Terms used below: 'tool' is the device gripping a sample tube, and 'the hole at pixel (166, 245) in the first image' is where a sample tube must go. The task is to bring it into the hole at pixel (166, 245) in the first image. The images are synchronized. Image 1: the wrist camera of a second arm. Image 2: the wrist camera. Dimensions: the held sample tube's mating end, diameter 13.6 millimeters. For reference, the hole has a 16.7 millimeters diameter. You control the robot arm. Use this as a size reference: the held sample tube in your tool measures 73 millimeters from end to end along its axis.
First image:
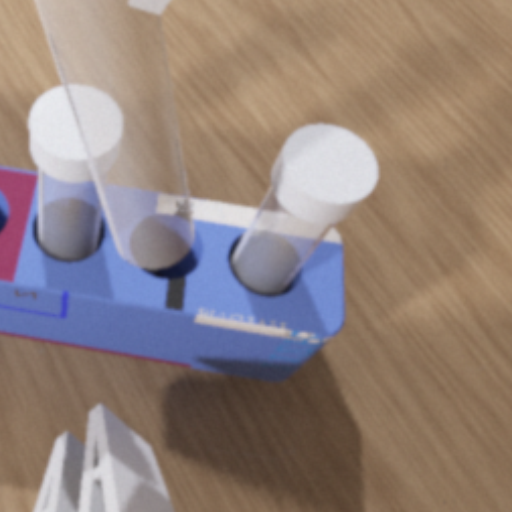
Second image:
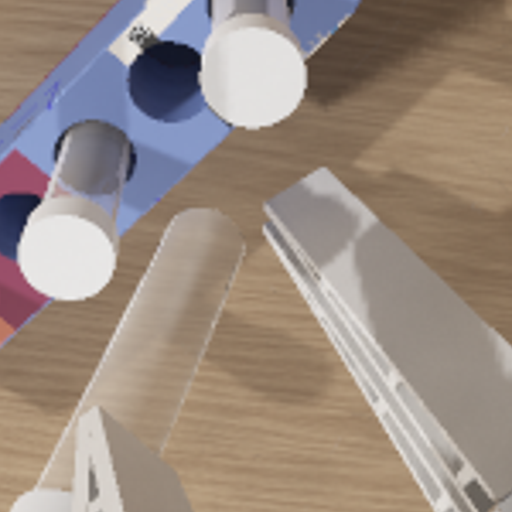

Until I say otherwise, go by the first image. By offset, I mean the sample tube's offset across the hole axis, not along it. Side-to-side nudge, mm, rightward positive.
3 mm

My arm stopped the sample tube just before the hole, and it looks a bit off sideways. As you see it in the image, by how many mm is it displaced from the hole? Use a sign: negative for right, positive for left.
+3 mm

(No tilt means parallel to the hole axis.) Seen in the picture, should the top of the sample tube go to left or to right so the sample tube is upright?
right

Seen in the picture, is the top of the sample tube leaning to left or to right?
left

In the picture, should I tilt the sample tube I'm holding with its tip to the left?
Yes

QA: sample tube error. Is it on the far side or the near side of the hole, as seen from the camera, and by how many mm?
Near side, 17 mm

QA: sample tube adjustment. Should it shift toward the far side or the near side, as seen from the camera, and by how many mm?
Far side, 17 mm

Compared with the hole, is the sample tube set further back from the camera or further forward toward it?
Further forward
